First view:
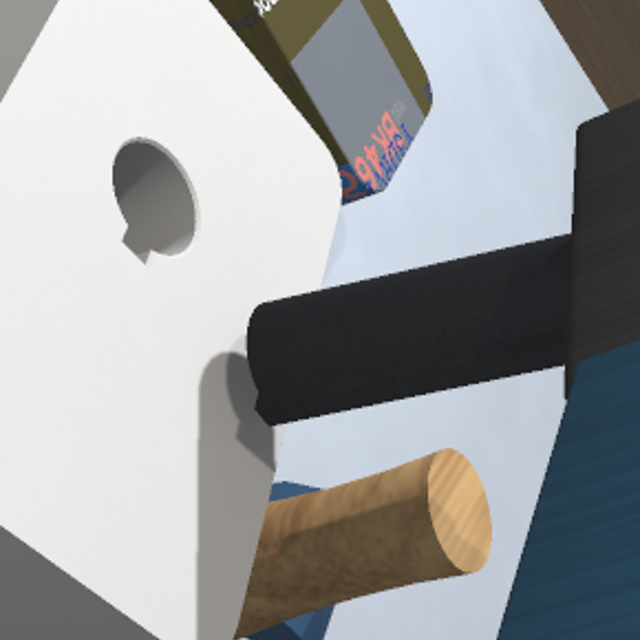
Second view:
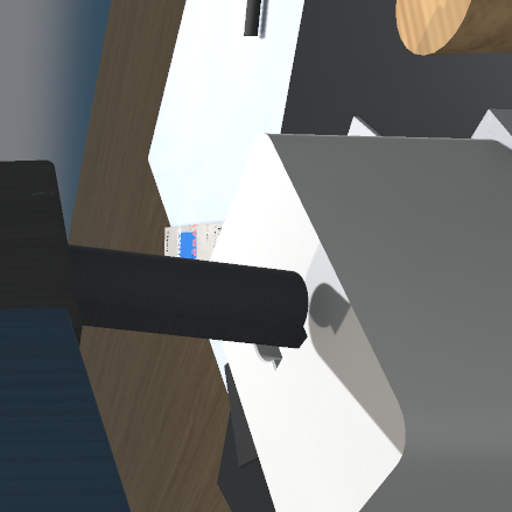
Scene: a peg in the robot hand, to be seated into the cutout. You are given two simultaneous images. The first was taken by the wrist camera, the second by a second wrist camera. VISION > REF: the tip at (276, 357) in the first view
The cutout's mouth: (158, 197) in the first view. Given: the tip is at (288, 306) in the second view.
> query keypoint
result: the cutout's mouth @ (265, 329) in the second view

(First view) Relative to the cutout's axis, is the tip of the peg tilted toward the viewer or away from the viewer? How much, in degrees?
4.7° toward

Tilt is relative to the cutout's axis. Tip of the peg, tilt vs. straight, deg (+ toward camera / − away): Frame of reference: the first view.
4.7°

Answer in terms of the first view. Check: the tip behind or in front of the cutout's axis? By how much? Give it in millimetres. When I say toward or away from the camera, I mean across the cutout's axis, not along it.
2 mm behind

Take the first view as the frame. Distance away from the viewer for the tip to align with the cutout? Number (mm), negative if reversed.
-2

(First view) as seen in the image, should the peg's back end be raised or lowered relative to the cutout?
it should be raised.

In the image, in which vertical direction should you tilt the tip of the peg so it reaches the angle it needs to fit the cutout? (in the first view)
Down

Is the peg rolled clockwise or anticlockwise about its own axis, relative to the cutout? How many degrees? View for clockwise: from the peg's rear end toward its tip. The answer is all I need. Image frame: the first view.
0.7° anticlockwise

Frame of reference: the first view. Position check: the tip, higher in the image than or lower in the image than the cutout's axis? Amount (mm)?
17 mm lower

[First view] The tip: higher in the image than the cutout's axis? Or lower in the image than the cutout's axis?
Lower
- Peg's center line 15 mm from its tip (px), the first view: (429, 324)
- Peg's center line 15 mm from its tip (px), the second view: (190, 295)
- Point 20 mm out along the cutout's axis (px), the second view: (146, 327)
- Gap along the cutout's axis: 4 mm
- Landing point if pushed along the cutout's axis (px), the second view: (314, 306)
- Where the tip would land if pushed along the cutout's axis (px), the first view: (240, 369)
